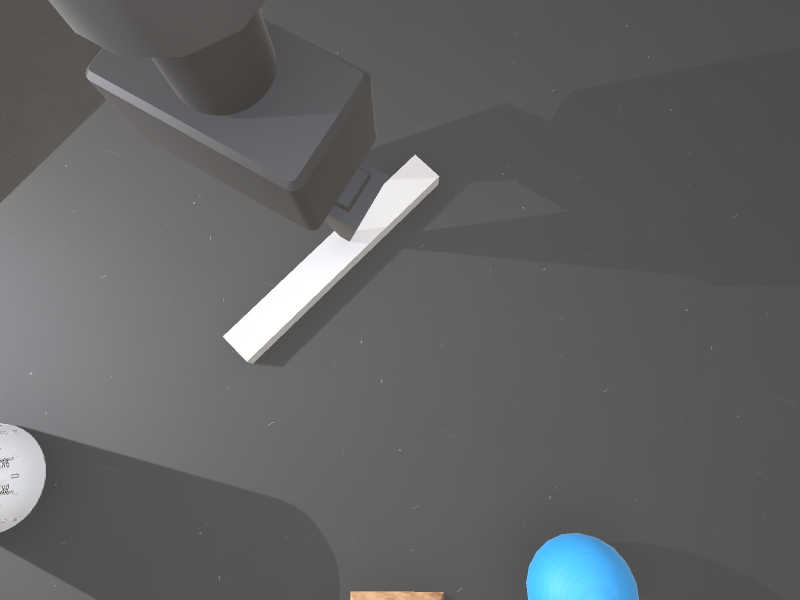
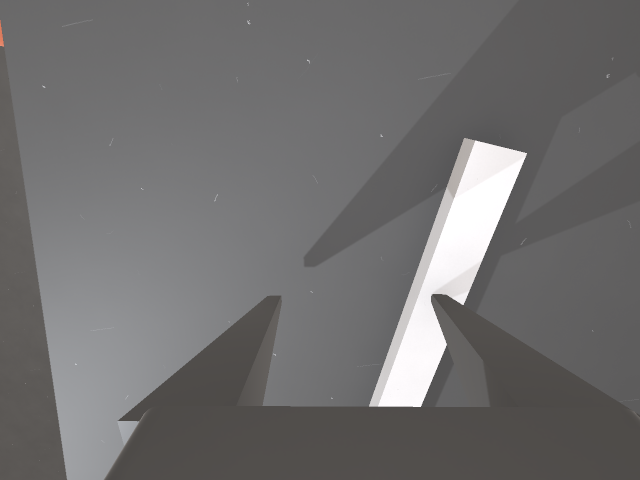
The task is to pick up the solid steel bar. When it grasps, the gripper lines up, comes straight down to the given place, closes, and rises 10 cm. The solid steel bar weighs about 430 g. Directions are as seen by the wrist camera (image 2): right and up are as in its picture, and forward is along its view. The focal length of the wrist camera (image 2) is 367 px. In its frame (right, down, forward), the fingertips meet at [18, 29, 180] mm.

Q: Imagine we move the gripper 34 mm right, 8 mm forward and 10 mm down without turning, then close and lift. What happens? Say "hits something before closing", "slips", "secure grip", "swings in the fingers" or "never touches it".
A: secure grip

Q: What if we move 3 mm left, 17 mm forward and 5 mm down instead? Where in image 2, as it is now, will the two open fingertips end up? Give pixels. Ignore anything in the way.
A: [279, 302] and [415, 301]

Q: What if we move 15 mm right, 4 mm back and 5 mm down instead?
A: [312, 309] and [465, 308]
